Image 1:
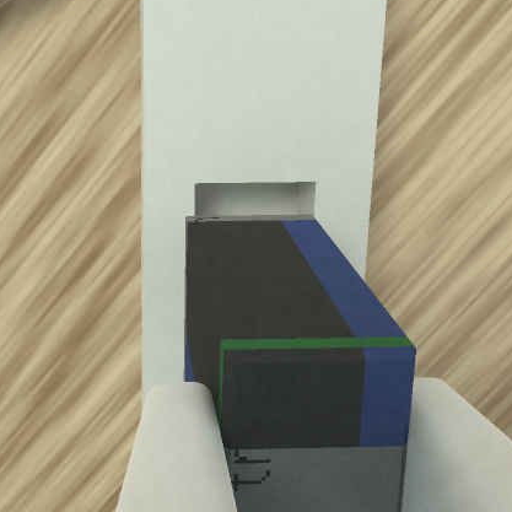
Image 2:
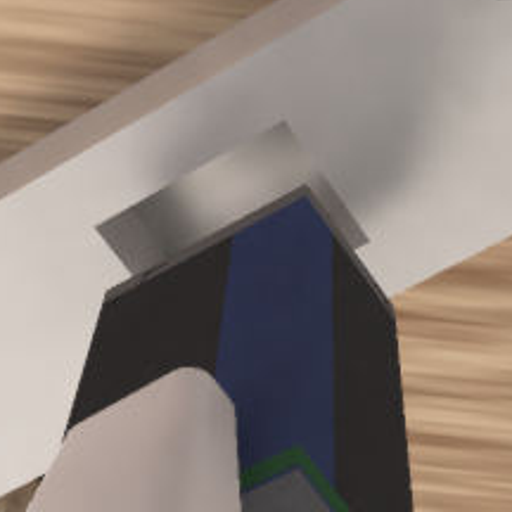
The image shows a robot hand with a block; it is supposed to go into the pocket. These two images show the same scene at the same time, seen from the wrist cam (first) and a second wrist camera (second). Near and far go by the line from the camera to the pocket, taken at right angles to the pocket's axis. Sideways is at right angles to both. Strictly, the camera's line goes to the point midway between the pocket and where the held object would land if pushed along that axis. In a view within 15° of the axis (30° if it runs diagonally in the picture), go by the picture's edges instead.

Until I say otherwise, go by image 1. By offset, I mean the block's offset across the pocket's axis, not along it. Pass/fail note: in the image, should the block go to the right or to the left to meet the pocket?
To the right
